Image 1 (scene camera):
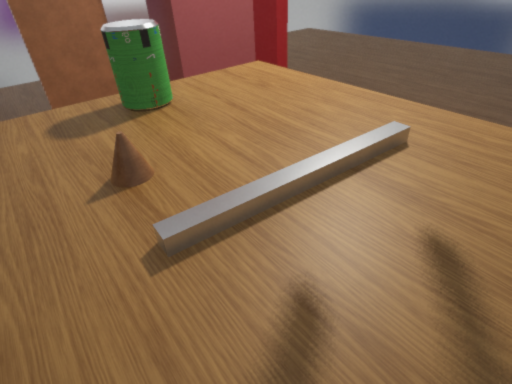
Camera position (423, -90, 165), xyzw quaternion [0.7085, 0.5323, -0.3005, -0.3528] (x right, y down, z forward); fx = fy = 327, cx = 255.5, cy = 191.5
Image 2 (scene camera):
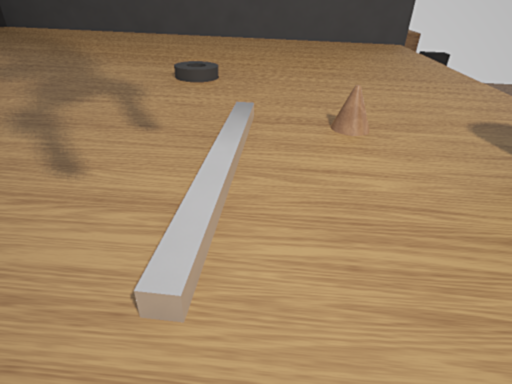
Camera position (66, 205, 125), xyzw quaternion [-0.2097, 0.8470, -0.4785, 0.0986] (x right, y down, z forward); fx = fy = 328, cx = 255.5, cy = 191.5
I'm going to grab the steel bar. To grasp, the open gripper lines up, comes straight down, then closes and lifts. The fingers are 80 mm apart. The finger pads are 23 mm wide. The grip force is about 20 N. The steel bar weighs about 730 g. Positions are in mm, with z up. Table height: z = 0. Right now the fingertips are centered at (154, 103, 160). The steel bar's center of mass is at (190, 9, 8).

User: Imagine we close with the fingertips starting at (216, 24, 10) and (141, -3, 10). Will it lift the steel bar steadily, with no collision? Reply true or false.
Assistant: true
